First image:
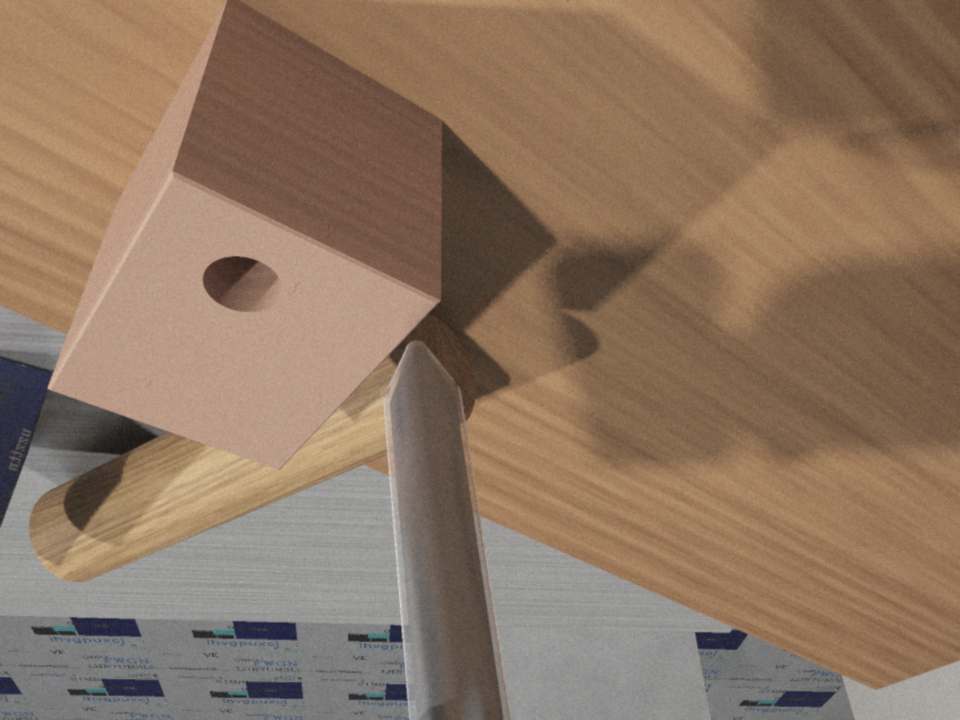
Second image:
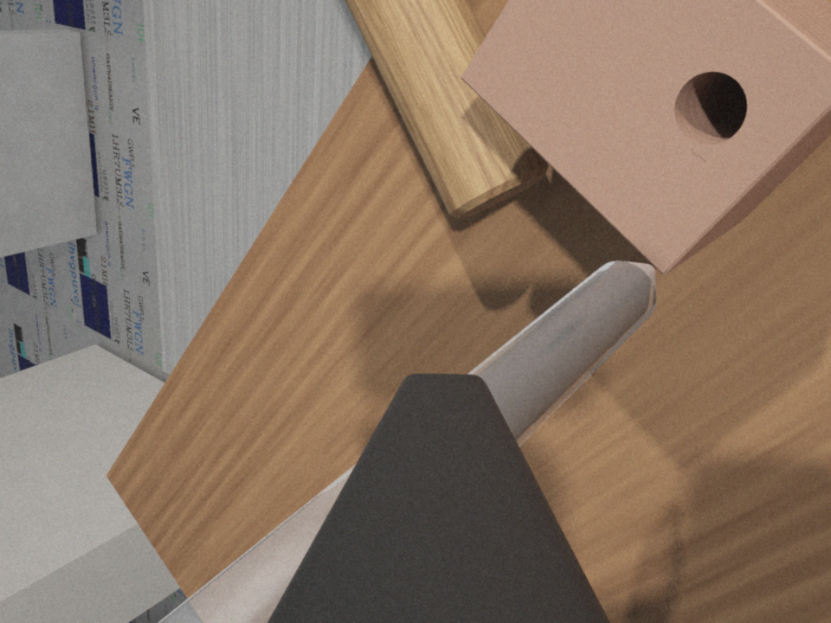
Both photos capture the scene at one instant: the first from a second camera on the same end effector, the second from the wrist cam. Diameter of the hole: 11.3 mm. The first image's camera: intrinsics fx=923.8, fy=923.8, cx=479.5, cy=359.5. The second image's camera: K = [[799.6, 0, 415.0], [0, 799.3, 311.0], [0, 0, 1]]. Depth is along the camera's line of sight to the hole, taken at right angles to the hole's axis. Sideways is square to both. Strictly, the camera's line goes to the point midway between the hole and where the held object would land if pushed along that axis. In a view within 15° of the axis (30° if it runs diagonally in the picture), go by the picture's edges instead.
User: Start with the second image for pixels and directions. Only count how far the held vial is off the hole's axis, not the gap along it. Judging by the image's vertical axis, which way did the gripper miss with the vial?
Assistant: Down

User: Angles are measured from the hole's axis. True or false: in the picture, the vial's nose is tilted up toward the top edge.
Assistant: True

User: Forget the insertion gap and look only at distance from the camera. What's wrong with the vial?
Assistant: Too far from the camera.

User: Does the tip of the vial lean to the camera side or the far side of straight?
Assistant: It leans to the camera side, by 4°.

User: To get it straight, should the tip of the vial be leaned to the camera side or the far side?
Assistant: Lean it 4° to the far side.

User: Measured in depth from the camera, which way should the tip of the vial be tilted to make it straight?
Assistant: Away from the camera
